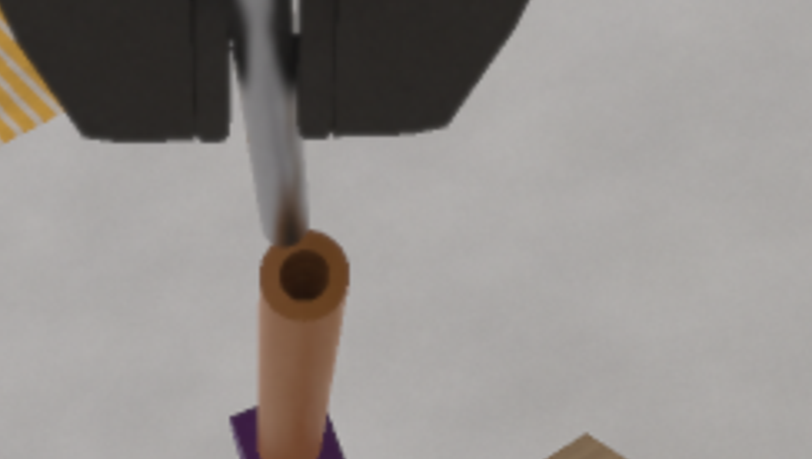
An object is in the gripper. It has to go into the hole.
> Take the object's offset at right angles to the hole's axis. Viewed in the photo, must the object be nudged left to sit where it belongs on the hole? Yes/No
No
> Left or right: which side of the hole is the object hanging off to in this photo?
left
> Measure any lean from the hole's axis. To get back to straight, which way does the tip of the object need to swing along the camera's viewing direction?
Toward the camera
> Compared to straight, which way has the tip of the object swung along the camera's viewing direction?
Away from the camera
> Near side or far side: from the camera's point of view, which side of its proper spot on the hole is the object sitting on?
Far side
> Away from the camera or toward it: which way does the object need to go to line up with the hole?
toward
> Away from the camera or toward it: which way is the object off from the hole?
away
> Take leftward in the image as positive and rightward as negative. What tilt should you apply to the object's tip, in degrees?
4°
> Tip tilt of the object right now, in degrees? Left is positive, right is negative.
-4°
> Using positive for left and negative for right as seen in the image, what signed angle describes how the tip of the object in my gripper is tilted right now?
-4°
